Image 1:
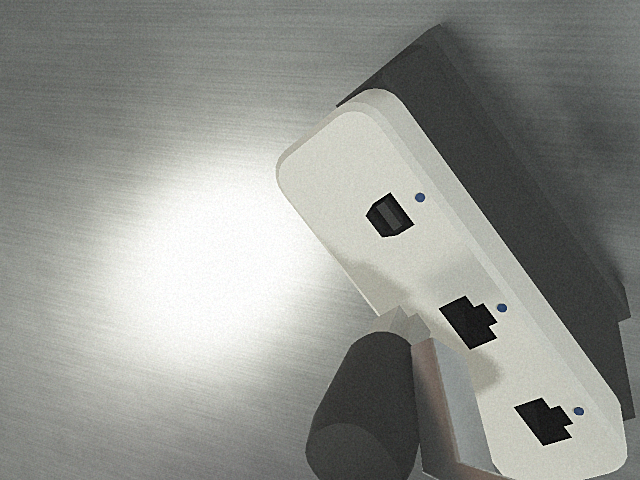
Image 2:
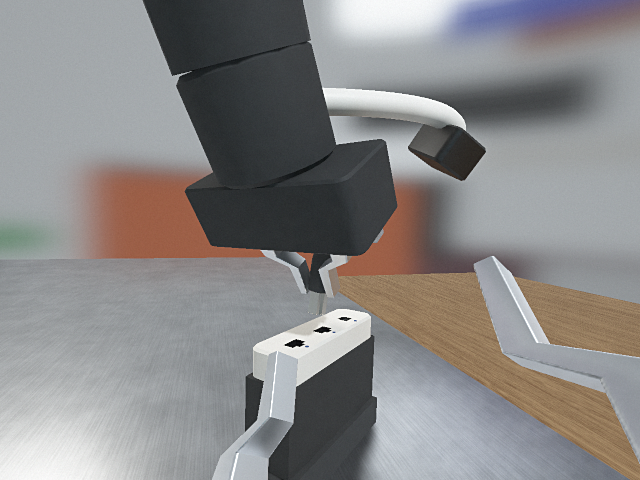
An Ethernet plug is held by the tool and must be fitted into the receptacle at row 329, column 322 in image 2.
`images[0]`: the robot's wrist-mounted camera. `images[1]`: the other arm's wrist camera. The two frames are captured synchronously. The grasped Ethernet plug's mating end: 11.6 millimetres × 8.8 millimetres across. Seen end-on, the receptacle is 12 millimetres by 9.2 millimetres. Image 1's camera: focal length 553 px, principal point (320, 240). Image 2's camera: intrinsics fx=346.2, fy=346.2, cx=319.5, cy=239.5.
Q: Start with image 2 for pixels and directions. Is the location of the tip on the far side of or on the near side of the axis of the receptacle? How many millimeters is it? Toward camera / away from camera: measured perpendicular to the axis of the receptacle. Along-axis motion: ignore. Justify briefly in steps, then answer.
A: Image 2: tip at (316, 312), receptacle at (322, 329)
Image 1: tip at (402, 333), receptacle at (467, 323)
Let g be the gap along the axis, d the offset away from image 2's camera, and s the offset to the right in image 2
s ≈ -4.1 mm
In image 2 it looks 11.1 mm out along the axis: 0.95 g + 0.32 d = 11.1
In image 1 it looks -12.4 mm across the axis (right is positive): -0.98 d + 0.21 s = -12.4
Solving: g = 7.7 mm, d = 11.8 mm
So: Far side, 11.8 mm
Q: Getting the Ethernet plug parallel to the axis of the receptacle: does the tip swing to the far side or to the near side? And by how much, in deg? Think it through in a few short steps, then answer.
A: If it were straight, the Ethernet plug would be seen about 74° from end-on
It's seen about 73° from end-on
Its back end leans 74 - 73 = 1° to the near side, so its tip points to the far side
So: Near side, 1 degree
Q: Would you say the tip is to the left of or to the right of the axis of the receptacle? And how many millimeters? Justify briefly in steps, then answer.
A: Tip at (316, 312), receptacle at (322, 329)
Gap along the axis ≈ 7.8 mm
Pushed straight in, it lands at (316, 323)
Its miss has a component of 6.3 px left
Scale that way ≈ 1.53 px/mm
Offset = 6.3 / 1.53 = 4.1 mm
So: Left, 4.1 mm
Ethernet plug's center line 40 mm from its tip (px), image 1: (355, 459)
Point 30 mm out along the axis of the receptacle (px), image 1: (445, 417)
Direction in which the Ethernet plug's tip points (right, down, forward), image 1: [0.31, -0.32, 0.90]
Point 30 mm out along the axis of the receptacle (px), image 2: (323, 283)
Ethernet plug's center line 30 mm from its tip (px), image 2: (323, 268)
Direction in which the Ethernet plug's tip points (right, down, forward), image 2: [-0.15, 0.99, 0.09]
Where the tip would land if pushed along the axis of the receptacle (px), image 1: (410, 313)
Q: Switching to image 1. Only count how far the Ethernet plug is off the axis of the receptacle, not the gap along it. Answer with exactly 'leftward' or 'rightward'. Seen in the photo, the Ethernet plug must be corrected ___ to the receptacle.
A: rightward
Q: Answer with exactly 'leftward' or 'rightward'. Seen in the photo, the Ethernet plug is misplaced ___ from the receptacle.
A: leftward
